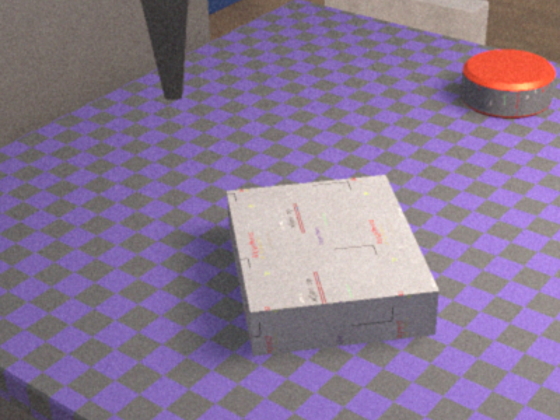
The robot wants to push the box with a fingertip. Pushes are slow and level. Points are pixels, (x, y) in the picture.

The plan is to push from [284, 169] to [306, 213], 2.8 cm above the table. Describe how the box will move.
It slides along with almost no turn.
